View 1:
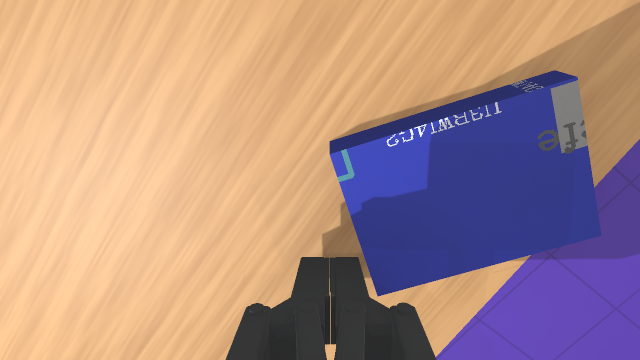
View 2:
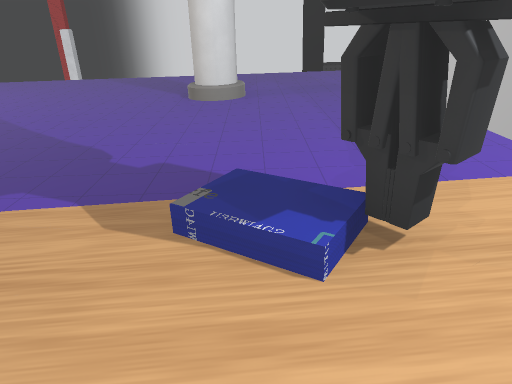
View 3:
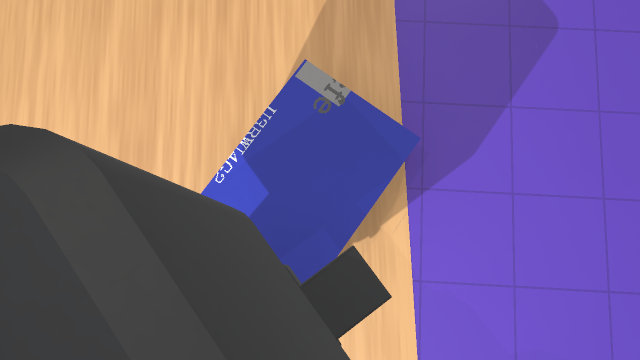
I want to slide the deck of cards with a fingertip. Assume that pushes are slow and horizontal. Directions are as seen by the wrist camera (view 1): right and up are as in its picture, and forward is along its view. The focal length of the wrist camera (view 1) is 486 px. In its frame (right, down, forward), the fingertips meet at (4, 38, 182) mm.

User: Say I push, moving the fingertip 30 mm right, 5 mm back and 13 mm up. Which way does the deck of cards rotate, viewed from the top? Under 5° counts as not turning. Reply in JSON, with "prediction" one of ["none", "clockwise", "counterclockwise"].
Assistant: {"prediction": "counterclockwise"}
